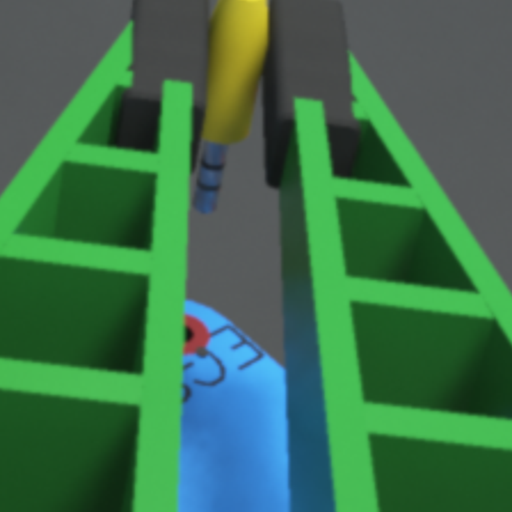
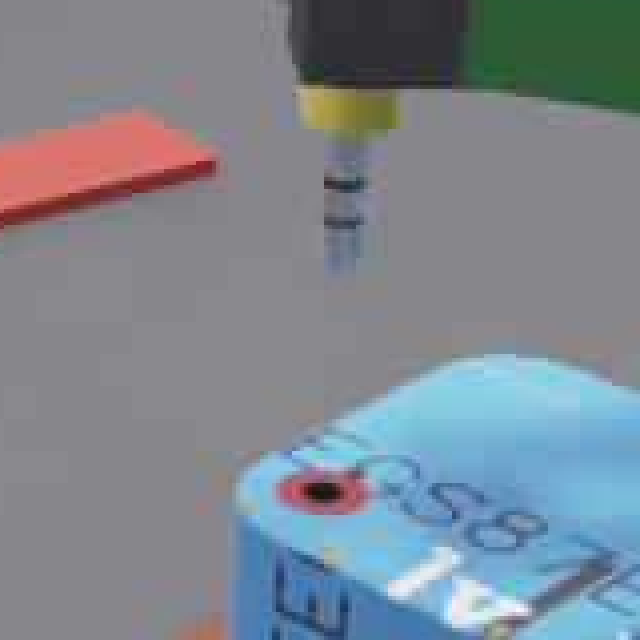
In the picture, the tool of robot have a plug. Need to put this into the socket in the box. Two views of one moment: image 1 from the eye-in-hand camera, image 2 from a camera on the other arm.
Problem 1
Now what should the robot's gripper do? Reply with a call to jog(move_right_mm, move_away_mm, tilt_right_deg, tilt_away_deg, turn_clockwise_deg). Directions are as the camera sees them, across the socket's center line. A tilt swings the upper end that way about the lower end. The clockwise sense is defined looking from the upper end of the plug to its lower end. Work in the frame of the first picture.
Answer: jog(0.0, -0.2, 0, 0, 0)
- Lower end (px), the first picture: (204, 208)
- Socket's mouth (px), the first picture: (180, 333)
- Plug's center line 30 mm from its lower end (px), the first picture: (238, 26)
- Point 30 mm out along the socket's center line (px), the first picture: (211, 167)
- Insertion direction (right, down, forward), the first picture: [-0.17, 0.90, 0.40]
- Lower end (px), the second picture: (338, 265)
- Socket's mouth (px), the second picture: (322, 492)
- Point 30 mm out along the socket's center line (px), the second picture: (346, 189)
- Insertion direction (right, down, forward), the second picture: [-0.07, 0.83, 0.55]
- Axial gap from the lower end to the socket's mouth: 22.8 mm
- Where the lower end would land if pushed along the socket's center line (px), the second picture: (320, 492)
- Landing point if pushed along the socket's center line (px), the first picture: (180, 332)
